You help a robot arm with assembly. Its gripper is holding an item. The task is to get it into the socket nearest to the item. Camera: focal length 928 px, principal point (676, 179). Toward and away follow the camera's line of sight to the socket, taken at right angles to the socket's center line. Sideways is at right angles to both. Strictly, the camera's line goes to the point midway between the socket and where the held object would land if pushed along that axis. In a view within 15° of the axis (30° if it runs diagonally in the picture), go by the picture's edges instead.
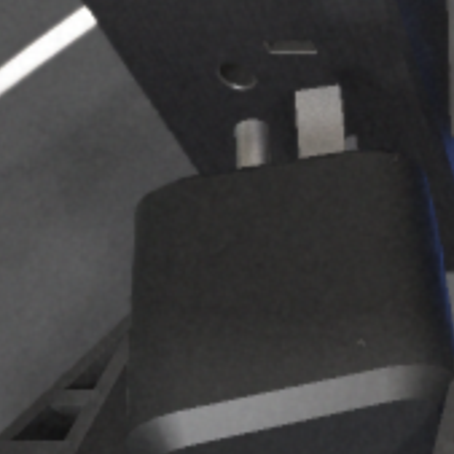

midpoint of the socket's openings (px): (272, 76)
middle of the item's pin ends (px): (292, 120)
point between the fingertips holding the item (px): (315, 323)
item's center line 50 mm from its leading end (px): (313, 426)
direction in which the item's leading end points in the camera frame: [-0.27, -0.81, 0.52]
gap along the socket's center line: 9.6 mm
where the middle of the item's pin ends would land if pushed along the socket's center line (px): (308, 76)

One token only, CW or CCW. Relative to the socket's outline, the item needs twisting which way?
CCW

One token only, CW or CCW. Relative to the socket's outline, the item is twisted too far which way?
CW

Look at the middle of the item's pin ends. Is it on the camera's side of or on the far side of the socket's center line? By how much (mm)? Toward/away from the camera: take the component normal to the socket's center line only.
camera's side, 3.1 mm
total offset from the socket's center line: 5.9 mm
